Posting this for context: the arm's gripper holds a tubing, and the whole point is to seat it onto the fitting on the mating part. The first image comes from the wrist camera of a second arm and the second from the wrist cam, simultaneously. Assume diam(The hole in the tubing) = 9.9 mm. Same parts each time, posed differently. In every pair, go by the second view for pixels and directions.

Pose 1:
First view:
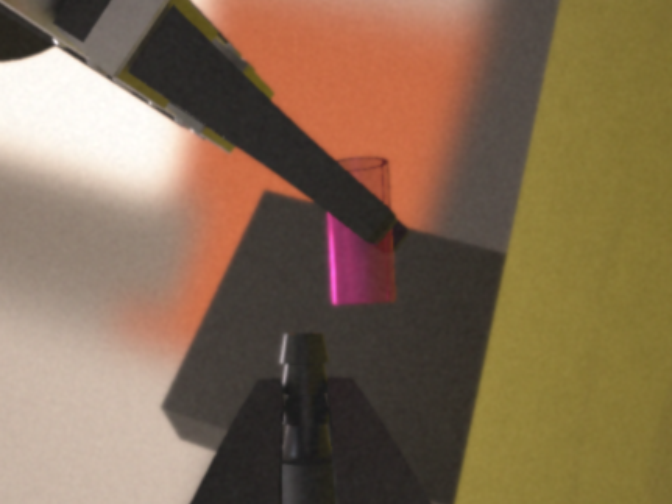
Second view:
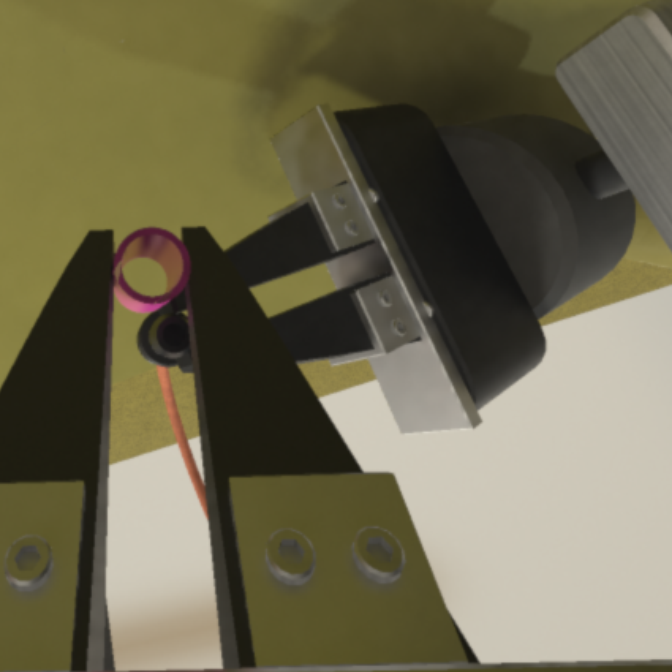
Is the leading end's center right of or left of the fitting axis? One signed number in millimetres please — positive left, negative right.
7

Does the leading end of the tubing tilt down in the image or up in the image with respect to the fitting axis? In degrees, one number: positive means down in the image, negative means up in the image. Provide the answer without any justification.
-1

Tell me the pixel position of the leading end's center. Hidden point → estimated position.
(142, 281)

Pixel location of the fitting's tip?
(173, 334)

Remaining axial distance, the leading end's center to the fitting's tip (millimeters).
6 mm

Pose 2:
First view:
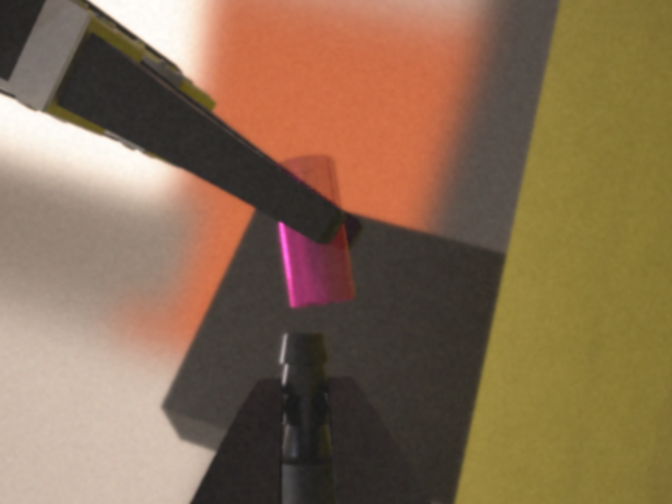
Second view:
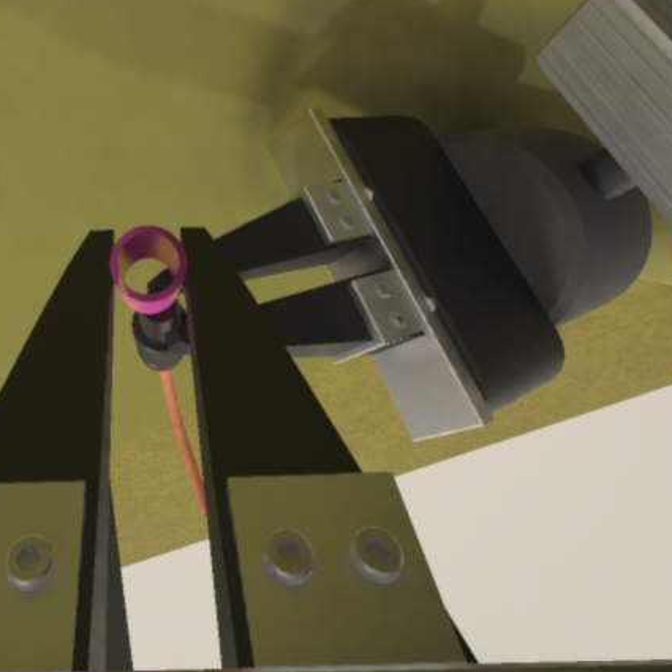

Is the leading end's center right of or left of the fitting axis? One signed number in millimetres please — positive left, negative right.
2

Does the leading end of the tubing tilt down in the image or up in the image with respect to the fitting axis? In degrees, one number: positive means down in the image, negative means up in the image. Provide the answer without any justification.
-7

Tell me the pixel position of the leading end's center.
(149, 282)

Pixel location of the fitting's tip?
(159, 305)

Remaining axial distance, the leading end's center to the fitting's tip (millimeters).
6 mm

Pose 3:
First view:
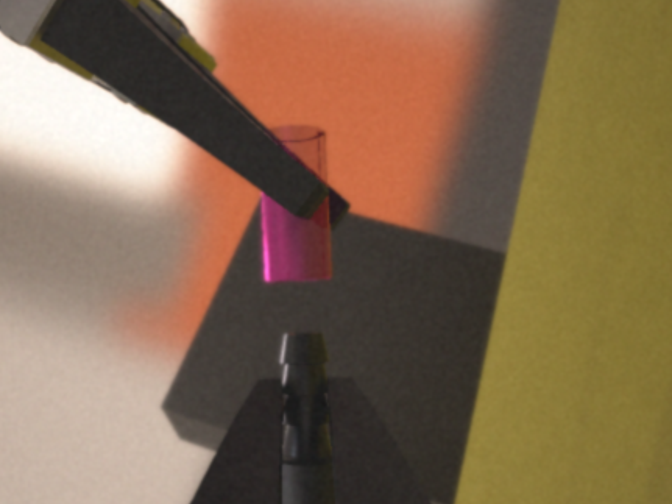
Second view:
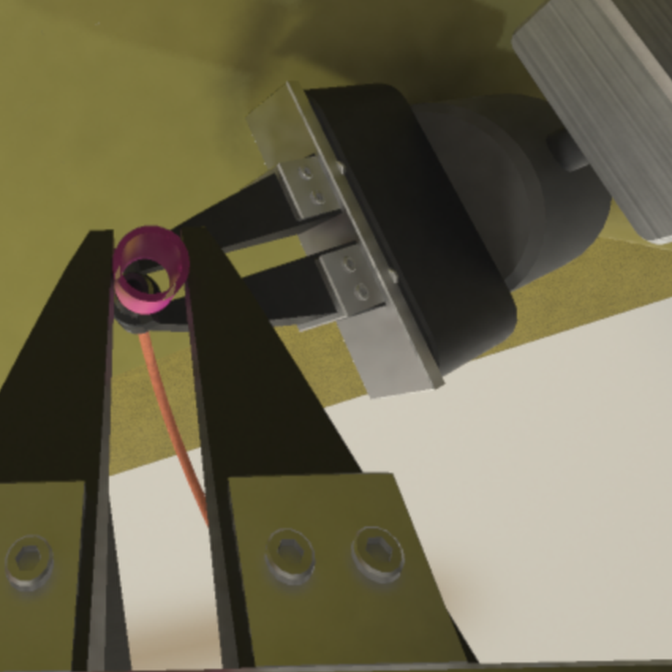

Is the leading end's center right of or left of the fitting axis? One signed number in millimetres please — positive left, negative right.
-3

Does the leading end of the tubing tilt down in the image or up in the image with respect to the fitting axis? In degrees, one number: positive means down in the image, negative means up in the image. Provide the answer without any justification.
0

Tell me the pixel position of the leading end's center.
(144, 282)

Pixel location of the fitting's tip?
(131, 289)

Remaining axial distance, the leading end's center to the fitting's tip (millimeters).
10 mm
